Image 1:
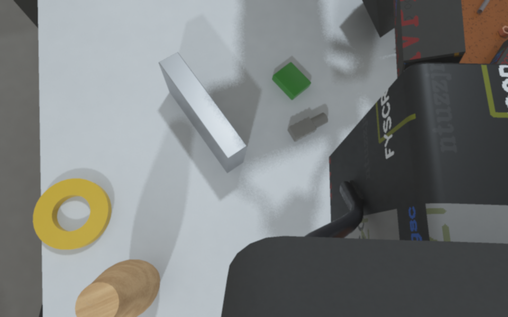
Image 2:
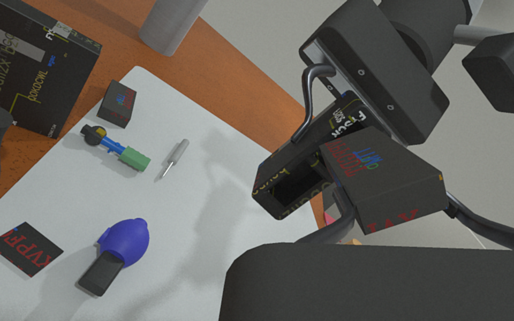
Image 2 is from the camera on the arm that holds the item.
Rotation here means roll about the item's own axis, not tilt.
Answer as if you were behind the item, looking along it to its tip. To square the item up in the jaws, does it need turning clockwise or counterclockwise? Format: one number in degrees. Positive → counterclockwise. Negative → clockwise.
-24
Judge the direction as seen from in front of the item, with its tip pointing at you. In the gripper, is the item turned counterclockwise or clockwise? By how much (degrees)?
Clockwise, 24 degrees
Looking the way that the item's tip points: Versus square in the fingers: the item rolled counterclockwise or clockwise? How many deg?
Counterclockwise, 24 degrees
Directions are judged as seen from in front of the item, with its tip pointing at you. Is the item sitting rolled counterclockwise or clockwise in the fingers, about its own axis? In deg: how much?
Clockwise, 24 degrees
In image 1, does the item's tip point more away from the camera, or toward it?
Toward
